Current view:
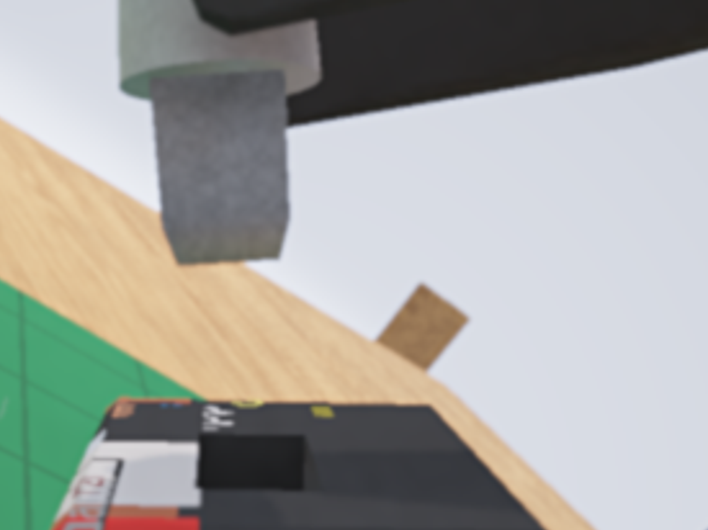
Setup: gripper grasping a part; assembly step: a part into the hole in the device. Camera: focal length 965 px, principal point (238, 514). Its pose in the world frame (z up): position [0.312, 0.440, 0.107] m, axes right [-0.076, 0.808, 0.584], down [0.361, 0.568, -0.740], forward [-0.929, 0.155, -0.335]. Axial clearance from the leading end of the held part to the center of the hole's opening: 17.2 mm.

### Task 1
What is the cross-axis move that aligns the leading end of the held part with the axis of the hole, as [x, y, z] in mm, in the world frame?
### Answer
[0.0, 2.1, 1.5]
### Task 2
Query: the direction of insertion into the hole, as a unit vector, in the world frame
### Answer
[0.03, 0.57, -0.82]
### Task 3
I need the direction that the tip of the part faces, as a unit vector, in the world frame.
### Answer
[0.05, 0.63, -0.77]
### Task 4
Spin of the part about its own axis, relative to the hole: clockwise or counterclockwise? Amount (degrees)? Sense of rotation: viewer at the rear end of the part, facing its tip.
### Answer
clockwise, 2°
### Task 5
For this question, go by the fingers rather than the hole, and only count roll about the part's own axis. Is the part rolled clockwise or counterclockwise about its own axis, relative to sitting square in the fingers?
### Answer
clockwise
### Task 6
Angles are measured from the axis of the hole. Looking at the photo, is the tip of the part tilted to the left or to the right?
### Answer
To the right.
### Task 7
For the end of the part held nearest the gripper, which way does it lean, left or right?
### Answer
left
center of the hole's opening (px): (255, 459)
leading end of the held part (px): (230, 258)
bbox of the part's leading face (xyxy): [177, 250, 280, 266]
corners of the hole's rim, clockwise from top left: (198, 433), (305, 435), (324, 491), (194, 489)
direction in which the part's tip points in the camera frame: [0.06, 0.95, 0.31]
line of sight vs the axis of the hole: 74°
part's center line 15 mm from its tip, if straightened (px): (234, 58)
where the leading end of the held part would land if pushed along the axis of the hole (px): (226, 458)
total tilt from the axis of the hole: 5°
